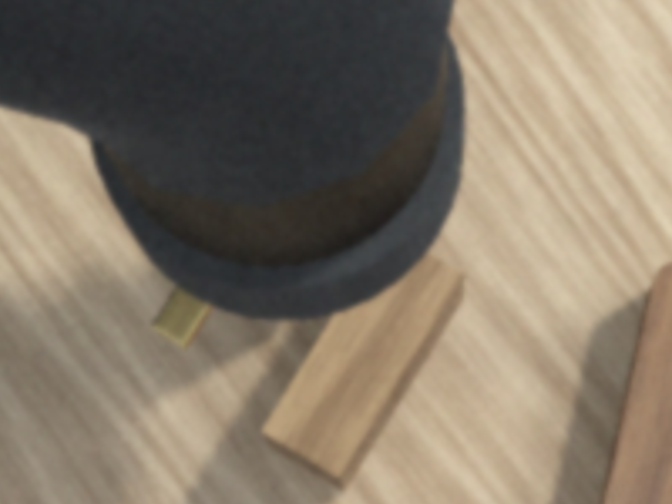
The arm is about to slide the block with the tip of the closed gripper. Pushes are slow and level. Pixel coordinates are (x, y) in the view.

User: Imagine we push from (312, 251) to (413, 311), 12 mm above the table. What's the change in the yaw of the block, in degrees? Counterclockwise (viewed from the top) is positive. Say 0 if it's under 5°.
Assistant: -30
